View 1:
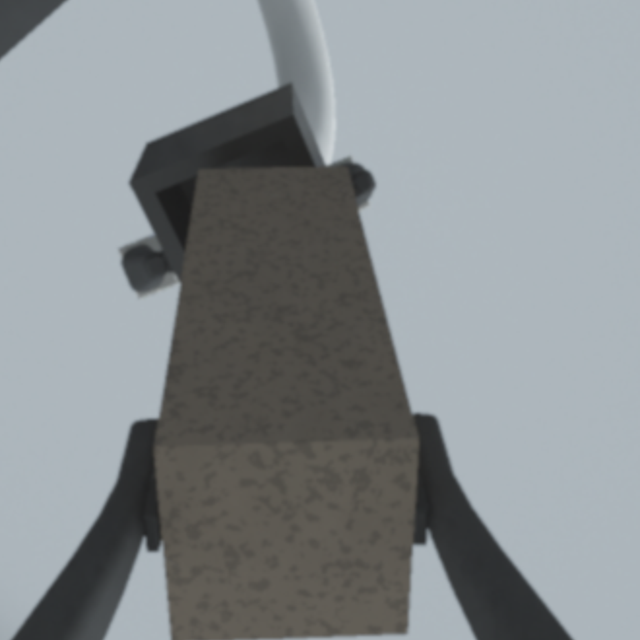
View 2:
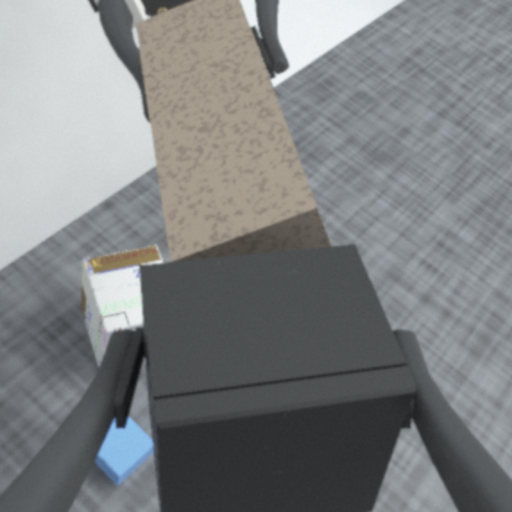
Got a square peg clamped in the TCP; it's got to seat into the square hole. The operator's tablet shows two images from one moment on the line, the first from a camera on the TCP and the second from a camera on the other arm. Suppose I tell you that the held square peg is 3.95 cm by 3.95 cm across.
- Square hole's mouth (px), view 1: (246, 227)
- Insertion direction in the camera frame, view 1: [-0.03, -0.38, 0.92]
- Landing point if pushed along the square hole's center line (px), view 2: (277, 320)
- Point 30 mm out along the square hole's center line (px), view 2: (225, 244)
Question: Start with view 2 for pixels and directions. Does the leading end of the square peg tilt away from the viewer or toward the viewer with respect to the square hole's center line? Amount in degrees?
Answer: Away, 2 degrees
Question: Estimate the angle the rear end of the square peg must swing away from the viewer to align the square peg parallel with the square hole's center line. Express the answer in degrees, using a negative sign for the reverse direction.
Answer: 2
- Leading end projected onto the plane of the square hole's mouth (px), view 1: (274, 217)
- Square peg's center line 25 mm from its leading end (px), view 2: (249, 216)
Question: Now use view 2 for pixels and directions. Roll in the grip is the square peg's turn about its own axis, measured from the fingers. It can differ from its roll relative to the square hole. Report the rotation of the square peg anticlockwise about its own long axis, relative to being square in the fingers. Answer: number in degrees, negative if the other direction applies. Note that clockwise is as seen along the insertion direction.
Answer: 0
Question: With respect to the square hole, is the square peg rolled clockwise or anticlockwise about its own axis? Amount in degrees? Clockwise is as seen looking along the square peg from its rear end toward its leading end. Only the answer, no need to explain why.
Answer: Clockwise, 22 degrees
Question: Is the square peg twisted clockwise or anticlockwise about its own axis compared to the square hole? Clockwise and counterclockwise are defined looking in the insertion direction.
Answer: Clockwise
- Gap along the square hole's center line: 14.5 mm
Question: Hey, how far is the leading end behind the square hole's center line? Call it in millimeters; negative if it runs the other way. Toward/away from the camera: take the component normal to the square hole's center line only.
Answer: 1.6
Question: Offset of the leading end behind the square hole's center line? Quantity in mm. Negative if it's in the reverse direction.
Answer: 1.6
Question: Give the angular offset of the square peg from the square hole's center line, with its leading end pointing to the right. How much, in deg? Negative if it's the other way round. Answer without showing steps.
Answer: -1
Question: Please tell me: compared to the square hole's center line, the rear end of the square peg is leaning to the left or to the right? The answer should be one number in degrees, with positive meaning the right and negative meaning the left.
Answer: 1
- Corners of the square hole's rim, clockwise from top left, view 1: (154, 192), (283, 139), (335, 260), (212, 308)
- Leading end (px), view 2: (266, 280)
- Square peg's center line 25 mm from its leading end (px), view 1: (276, 276)
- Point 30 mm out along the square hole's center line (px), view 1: (243, 268)
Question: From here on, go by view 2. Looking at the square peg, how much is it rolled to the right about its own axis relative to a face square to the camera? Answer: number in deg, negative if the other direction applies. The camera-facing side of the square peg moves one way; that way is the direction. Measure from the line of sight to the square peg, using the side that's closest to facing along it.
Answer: -8
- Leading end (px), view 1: (274, 236)
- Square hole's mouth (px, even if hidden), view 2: (244, 325)
